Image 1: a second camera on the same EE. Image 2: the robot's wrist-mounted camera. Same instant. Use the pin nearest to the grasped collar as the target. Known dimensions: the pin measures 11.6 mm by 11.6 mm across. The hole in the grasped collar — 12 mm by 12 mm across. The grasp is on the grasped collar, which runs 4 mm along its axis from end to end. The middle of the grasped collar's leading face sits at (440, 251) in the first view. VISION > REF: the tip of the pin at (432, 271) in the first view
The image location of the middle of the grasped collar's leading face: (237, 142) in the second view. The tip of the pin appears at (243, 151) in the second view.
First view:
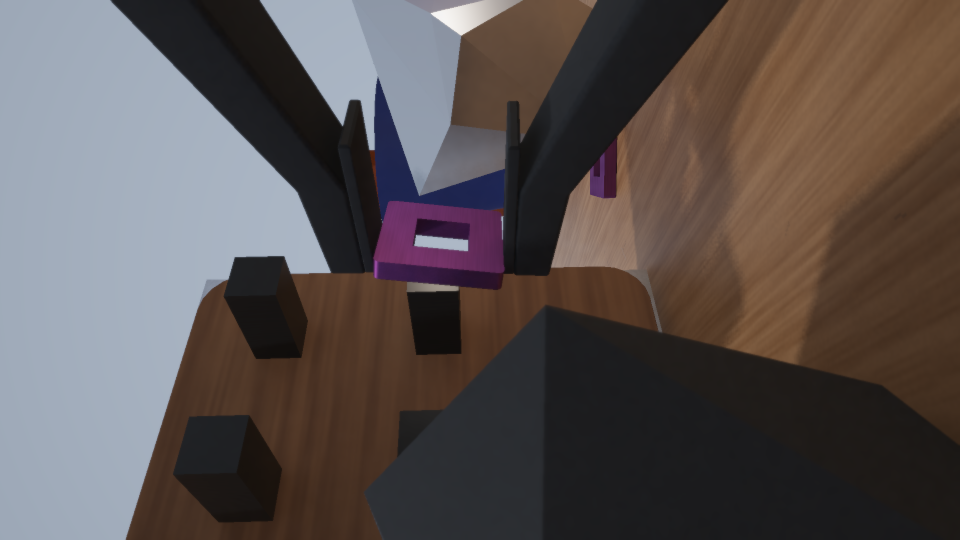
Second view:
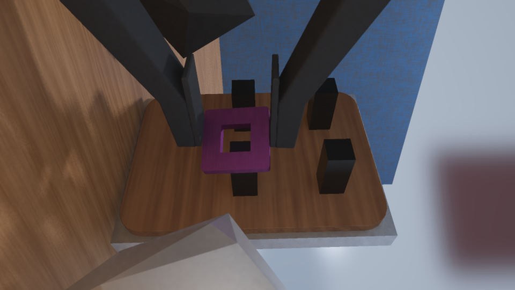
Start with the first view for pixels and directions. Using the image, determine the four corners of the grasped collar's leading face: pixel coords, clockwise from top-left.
(388, 216), (498, 227), (501, 291), (372, 279)
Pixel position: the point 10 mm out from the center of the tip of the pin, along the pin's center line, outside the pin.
(430, 242)
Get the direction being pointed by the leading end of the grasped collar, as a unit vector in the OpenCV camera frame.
[-0.11, 0.83, 0.55]
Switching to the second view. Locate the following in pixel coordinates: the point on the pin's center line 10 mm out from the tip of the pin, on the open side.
(242, 136)
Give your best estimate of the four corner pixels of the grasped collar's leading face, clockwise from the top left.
(207, 114), (269, 111), (270, 172), (203, 174)
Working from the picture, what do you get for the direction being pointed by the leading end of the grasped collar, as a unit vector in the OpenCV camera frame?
[0.12, 0.38, 0.92]
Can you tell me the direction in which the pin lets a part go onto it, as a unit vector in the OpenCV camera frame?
[0.00, 0.64, 0.77]
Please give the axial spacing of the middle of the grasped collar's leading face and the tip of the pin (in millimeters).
6.6
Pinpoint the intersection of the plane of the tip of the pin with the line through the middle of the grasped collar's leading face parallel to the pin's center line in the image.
(238, 152)
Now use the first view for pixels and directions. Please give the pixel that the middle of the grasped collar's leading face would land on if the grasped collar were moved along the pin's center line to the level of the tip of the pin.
(442, 270)
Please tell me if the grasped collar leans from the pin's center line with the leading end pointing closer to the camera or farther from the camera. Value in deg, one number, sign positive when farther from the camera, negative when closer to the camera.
-16
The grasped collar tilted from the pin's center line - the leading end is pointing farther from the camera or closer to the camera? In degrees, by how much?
16° closer
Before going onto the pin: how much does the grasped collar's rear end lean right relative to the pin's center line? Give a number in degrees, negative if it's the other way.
+8
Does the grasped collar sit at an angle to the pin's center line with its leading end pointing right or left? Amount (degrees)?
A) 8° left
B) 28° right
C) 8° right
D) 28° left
A
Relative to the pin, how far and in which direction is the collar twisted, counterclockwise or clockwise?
It's twisted 3° clockwise.
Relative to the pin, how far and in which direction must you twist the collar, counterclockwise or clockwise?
Twist it 3° counterclockwise.
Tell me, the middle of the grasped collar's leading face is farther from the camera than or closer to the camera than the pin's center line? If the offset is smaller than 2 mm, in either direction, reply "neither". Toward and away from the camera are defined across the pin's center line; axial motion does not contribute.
neither
